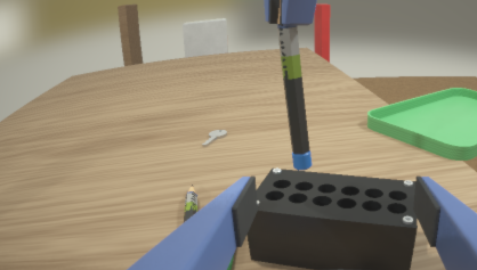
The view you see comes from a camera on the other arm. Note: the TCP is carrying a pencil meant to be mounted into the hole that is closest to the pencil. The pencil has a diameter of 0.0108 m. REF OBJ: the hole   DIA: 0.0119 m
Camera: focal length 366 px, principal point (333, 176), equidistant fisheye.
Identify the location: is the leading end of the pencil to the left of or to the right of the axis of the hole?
Right
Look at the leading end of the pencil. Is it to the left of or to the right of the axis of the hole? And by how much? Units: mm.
Right, 3.7 mm
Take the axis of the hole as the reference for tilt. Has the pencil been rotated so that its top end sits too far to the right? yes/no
no
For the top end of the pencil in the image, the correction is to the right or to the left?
right
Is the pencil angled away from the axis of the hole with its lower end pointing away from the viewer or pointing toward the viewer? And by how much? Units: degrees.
Toward, 1 degree
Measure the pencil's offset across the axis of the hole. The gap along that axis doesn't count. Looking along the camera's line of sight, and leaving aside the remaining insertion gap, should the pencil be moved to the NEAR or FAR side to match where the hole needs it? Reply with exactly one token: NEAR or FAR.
FAR
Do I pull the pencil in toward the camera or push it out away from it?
Push it out away from the camera, 2.6 mm.
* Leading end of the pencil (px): (302, 167)
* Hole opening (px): (297, 198)
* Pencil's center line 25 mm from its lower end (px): (298, 126)
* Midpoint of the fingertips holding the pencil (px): (288, 24)
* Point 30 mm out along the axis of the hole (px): (296, 153)
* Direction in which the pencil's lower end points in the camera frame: [0.07, 0.88, 0.46]
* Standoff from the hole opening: 22.5 mm
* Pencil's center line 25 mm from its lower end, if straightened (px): (301, 126)
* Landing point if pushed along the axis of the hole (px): (304, 200)
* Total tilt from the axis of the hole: 5 degrees
